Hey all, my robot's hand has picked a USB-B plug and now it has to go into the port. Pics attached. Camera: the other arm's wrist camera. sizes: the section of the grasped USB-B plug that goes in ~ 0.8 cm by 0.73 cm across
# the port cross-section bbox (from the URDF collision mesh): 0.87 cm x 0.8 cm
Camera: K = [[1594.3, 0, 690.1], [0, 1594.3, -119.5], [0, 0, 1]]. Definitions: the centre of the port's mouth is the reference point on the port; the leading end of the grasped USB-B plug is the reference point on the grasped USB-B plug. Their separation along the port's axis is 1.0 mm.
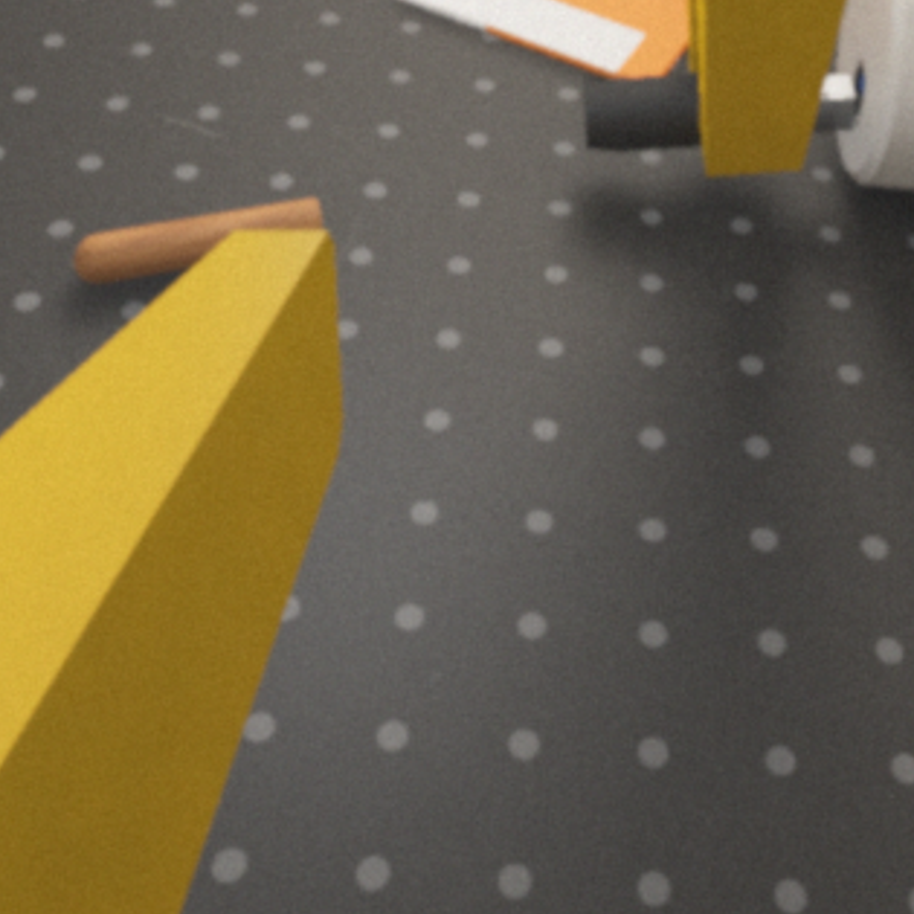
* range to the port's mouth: 29.5 cm
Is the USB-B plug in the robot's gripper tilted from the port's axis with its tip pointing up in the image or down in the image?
up
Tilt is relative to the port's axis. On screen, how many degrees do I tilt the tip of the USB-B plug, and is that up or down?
9°, down
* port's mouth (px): (858, 88)
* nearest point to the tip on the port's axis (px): (853, 88)
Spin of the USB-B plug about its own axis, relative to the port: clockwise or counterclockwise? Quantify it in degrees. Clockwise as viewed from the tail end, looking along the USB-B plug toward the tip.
Can't tell exactly from this view: probably between 23° clockwise and 8° counterclockwise. A closer look or another angle would help.
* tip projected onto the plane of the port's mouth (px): (856, 100)
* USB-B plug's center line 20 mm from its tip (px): (743, 106)
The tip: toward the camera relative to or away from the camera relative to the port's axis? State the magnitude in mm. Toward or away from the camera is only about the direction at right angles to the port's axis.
Unclear from this view: somewhere between 1.0 mm toward and 10.0 mm away. I'd look again from closer, or from another side.
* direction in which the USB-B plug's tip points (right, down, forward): [0.99, -0.05, 0.11]
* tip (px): (851, 100)
